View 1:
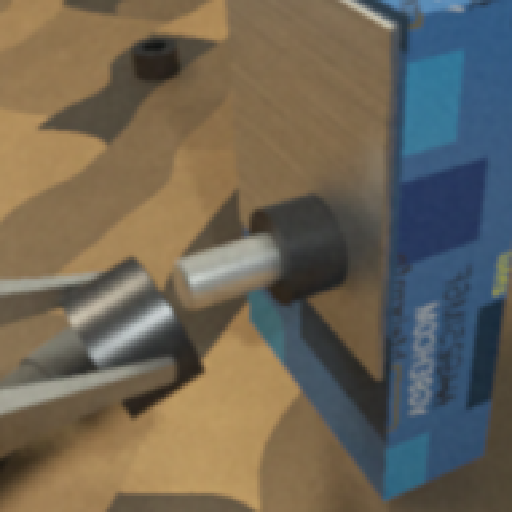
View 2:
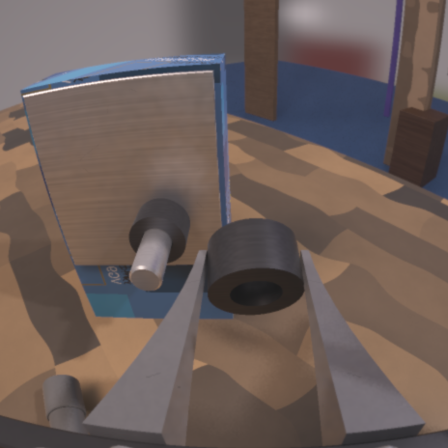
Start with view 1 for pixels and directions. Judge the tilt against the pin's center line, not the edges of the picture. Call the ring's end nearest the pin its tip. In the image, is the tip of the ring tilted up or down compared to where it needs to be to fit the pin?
up
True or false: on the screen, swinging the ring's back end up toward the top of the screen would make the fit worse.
False
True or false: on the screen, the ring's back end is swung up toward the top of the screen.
False
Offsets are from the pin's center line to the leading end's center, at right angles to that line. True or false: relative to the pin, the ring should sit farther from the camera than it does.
True
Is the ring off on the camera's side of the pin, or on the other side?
the camera's side
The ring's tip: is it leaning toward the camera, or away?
toward
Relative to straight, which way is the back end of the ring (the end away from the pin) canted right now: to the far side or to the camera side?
Far side
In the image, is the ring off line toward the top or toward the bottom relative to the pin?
Toward the bottom
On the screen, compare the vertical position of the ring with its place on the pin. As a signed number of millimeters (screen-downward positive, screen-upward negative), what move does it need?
-5 mm
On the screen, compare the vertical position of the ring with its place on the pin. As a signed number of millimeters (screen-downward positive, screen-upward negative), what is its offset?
+5 mm
